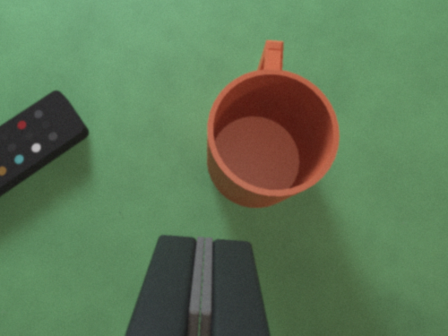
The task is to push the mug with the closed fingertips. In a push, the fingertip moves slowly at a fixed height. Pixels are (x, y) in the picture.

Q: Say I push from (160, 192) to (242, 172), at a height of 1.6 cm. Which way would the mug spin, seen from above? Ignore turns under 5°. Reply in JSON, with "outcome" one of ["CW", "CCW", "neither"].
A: {"outcome": "CCW"}
